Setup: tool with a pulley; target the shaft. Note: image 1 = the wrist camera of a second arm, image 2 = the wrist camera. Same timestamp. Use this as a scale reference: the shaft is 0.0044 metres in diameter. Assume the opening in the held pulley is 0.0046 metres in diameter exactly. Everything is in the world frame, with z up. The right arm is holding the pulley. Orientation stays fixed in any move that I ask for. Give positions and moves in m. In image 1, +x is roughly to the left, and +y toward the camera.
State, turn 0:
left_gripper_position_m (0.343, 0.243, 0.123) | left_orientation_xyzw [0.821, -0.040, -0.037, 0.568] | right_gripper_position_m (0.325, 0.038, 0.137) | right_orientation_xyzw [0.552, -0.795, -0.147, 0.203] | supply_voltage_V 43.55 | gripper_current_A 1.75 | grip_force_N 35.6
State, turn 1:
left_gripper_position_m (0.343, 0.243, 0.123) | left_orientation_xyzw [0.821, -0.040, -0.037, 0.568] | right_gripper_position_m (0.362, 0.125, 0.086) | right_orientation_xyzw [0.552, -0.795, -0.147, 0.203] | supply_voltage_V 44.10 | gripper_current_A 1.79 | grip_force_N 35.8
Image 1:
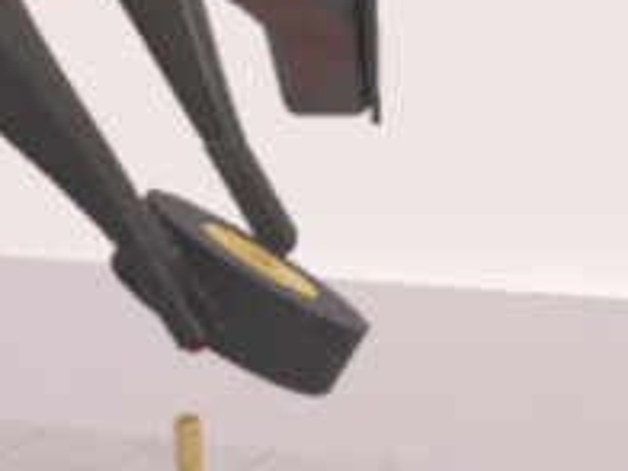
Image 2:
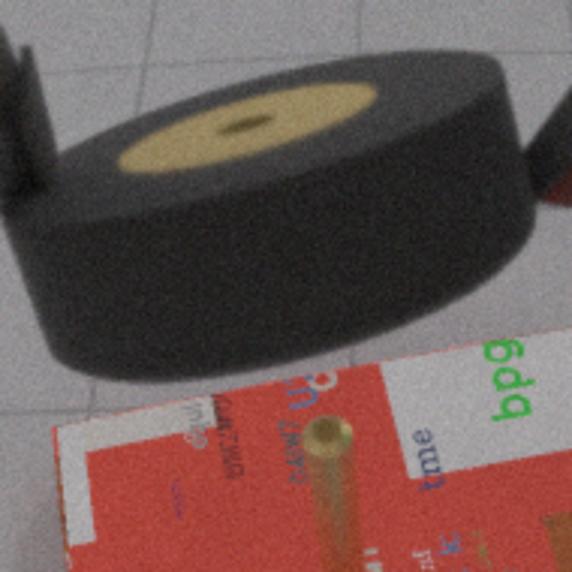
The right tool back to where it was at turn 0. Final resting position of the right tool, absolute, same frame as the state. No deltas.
(0.325, 0.038, 0.137)
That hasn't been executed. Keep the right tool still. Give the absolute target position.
(0.362, 0.125, 0.086)
